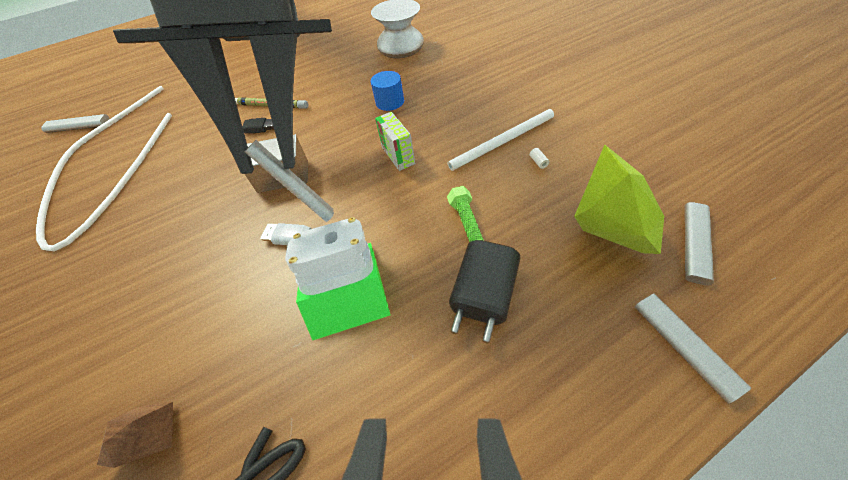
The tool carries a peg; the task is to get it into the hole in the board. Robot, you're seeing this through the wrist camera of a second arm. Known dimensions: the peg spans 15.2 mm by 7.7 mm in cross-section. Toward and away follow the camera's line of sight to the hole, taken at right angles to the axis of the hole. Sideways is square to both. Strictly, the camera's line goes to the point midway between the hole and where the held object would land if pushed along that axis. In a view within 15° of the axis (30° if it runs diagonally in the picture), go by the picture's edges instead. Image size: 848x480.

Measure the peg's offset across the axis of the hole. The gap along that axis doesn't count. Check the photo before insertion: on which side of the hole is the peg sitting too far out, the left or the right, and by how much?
The right, 4.4 mm
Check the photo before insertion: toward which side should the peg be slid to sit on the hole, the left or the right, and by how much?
The left, 4.4 mm
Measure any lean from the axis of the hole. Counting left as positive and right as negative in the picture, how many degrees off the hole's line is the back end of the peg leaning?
27°
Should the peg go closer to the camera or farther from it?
Closer
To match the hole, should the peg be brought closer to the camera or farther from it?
Closer
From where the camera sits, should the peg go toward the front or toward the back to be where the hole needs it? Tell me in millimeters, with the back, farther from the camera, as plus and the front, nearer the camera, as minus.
-20.6 mm
